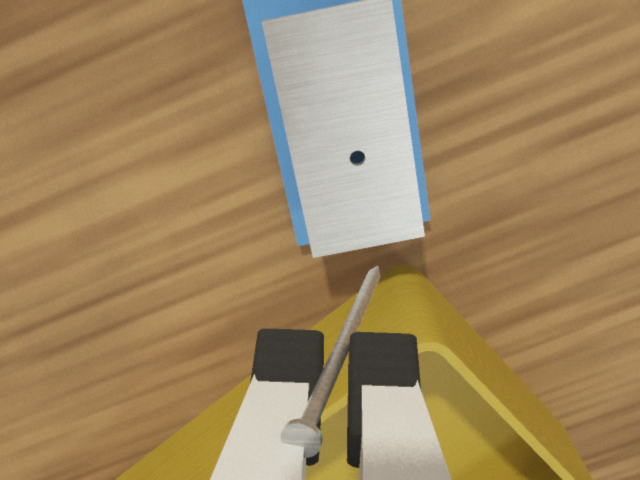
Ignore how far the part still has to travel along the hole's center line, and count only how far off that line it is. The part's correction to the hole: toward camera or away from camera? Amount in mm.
Toward camera, 6.9 mm.
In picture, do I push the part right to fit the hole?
Yes
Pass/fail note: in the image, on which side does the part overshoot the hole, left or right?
Left
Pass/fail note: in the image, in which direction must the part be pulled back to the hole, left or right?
Right
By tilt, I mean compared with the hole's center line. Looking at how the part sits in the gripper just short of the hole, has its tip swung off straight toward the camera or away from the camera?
Its tip has swung 7° away from the camera.
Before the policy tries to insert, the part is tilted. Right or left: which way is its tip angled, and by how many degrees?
Right, 17 degrees
